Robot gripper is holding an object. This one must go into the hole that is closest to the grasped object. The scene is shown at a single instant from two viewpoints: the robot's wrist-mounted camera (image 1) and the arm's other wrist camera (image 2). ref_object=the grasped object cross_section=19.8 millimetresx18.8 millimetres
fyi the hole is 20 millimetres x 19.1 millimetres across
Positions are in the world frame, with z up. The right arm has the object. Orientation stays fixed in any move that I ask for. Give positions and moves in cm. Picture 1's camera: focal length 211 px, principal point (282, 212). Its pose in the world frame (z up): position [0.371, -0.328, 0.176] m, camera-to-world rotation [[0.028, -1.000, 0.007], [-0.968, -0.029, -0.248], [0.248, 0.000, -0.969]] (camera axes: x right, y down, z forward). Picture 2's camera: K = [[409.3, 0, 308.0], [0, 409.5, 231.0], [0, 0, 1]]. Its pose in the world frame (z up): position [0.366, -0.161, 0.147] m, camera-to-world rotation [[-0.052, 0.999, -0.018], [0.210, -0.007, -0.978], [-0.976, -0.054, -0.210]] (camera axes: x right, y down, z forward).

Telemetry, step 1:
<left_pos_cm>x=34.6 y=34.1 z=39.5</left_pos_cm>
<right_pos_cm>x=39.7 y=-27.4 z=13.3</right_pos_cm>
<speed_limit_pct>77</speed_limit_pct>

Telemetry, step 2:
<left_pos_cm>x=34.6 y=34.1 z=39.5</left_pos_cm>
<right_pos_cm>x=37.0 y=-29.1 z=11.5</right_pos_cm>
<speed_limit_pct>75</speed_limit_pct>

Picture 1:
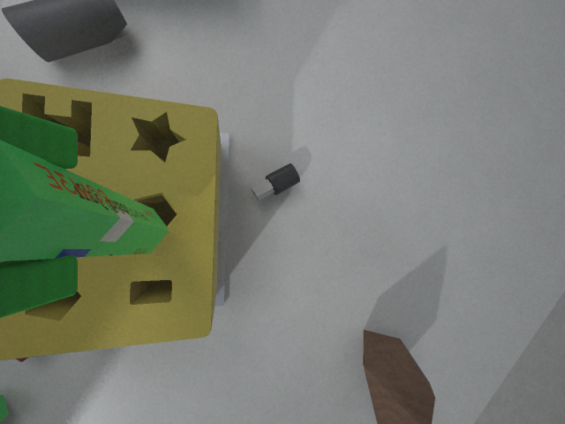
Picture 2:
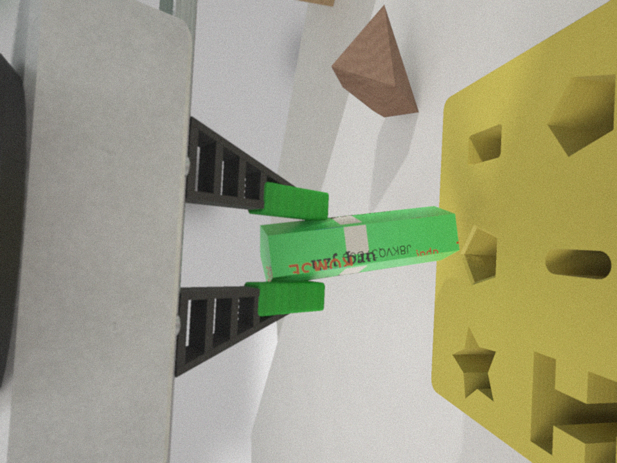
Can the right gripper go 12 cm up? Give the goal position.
x=37.0 y=-29.1 z=23.5
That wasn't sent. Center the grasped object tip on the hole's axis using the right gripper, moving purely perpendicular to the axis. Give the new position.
x=37.7 y=-29.0 z=11.5
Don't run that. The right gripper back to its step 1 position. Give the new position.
x=39.7 y=-27.4 z=13.3
